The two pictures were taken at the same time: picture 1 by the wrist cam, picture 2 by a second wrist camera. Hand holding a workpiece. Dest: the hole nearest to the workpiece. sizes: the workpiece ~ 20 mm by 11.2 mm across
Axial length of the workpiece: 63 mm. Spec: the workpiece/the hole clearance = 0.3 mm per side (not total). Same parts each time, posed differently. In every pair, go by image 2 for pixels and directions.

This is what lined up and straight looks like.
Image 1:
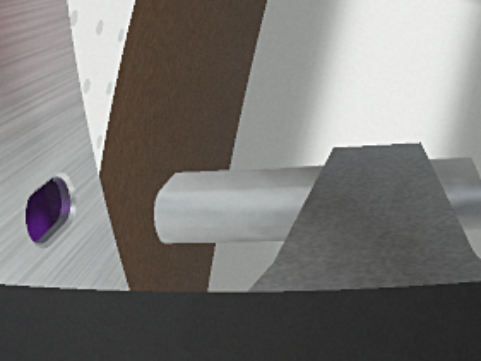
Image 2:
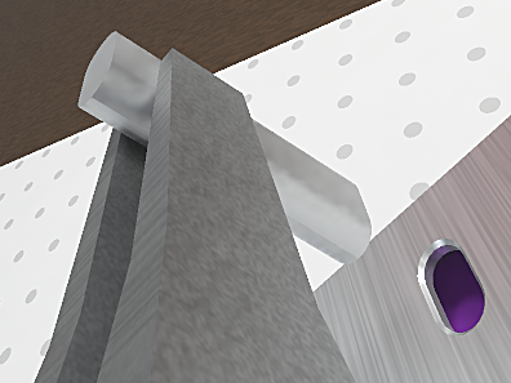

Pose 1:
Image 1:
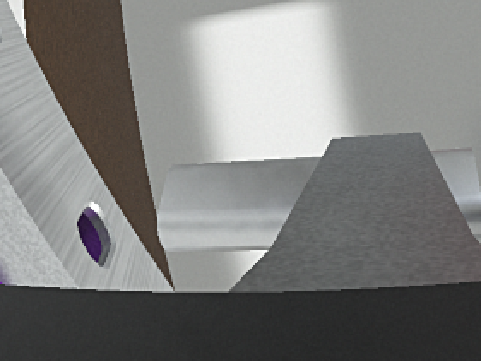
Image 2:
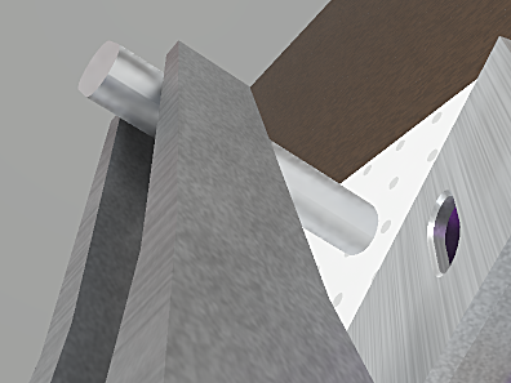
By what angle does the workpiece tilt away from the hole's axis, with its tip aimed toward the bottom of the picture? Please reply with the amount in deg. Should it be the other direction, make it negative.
8
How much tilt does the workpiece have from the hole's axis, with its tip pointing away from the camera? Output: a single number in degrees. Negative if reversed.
25
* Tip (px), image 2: (345, 220)
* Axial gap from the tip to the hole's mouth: 2.20 cm

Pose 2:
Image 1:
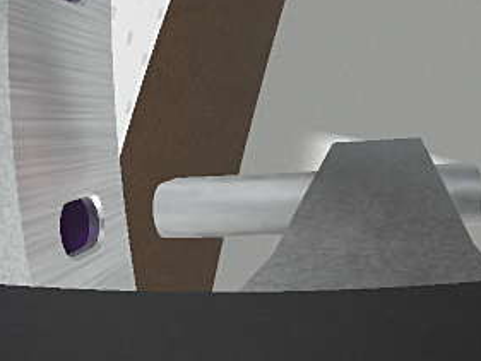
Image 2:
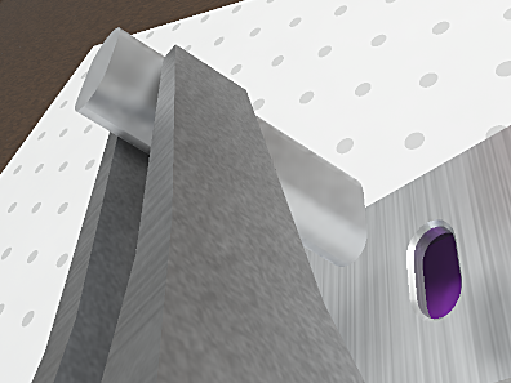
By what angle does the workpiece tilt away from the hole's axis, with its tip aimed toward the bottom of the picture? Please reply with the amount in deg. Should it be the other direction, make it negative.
-2
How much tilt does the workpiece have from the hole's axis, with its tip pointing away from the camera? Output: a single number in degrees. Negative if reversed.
4
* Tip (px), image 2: (345, 220)
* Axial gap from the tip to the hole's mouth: 2.16 cm
